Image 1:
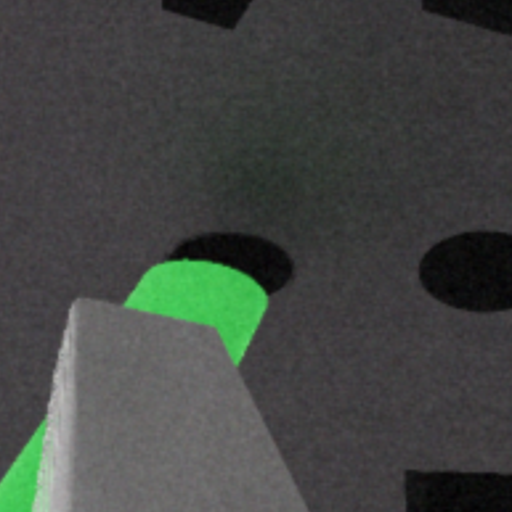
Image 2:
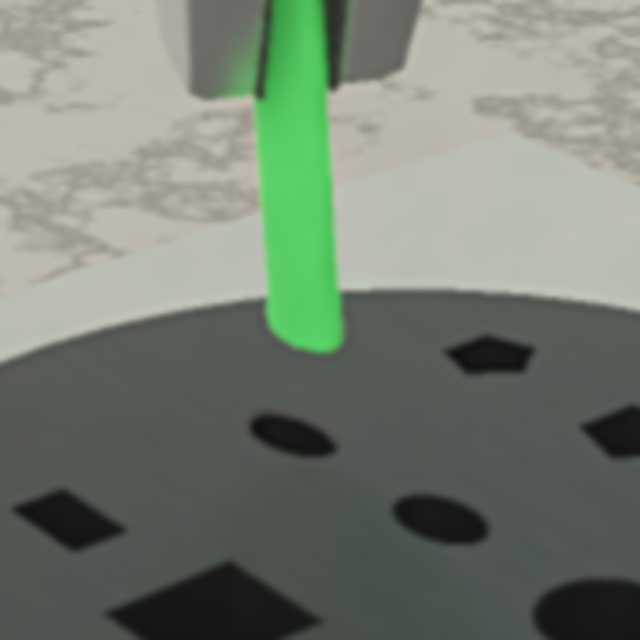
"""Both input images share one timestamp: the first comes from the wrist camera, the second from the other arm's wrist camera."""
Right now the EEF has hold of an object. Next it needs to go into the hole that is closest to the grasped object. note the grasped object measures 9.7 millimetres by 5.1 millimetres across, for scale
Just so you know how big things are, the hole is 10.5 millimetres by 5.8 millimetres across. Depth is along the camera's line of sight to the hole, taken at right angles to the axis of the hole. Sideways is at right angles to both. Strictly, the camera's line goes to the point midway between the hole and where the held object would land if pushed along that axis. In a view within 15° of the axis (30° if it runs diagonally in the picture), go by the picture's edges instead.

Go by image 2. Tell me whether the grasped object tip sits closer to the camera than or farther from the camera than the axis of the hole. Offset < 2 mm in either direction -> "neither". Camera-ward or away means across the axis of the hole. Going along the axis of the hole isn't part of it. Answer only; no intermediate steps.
neither
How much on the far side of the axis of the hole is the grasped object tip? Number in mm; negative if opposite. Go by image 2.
0.9
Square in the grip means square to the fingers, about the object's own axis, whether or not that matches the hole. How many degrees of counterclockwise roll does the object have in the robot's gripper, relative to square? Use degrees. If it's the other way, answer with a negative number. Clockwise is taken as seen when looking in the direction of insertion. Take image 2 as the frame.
10.3
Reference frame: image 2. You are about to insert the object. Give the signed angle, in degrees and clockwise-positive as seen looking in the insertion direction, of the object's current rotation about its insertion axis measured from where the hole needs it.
+8.9°
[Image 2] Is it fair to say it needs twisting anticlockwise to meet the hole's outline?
Yes
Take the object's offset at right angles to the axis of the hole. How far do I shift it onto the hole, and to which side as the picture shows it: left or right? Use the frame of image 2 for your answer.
1.4 mm to the left
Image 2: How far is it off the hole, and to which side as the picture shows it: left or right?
1.4 mm to the right
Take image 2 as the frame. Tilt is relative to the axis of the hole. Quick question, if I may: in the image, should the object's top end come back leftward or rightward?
It should come back 2.0° rightward.
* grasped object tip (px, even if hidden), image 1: (205, 290)
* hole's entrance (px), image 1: (227, 270)
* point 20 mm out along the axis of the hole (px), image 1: (174, 362)
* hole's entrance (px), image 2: (292, 433)
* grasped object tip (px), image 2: (305, 334)
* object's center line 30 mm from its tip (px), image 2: (284, 11)
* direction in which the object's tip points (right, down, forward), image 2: [0.02, 0.87, 0.49]
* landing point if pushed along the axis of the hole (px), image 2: (308, 428)
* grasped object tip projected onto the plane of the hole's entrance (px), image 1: (228, 250)
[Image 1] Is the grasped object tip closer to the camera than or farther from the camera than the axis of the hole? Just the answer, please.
closer
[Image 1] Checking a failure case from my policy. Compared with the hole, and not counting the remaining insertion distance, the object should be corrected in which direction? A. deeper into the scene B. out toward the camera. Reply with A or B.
A
